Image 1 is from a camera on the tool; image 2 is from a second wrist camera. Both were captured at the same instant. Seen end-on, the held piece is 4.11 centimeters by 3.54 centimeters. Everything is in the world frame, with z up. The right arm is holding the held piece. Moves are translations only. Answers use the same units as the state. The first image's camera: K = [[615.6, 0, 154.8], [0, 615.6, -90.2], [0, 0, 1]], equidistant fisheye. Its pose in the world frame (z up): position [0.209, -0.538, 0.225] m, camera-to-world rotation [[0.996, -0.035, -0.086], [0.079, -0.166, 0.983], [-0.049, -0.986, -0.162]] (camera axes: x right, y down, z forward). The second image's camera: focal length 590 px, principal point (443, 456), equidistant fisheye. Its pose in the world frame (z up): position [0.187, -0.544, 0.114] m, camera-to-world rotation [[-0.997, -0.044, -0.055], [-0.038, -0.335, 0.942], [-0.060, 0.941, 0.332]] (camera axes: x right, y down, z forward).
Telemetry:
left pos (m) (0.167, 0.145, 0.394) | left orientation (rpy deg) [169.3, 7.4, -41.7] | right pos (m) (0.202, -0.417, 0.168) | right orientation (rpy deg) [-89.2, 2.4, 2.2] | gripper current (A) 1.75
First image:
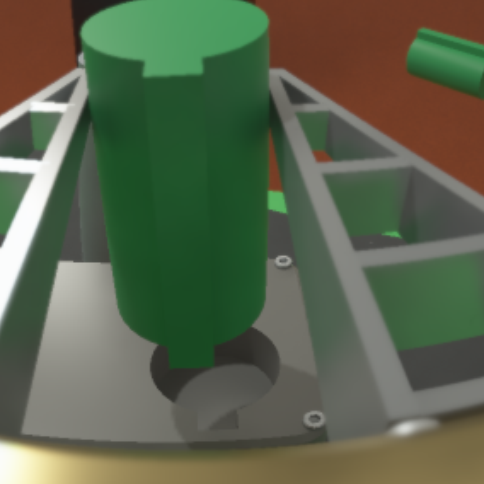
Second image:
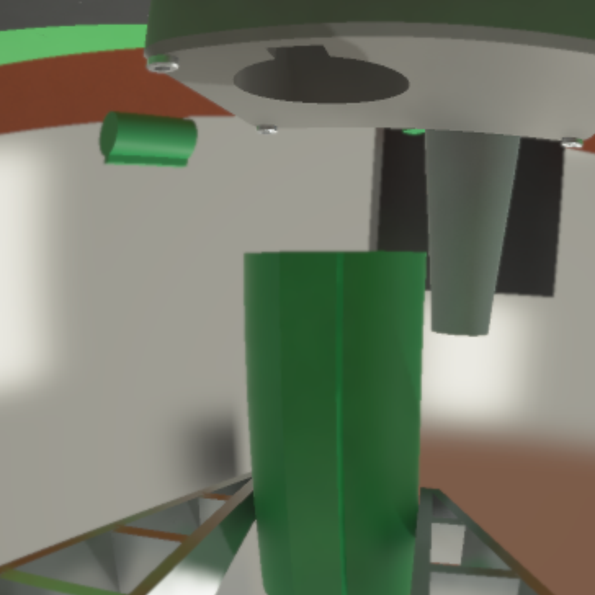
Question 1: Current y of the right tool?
-0.417 m
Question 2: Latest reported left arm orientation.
[169.3, 7.4, -41.7]
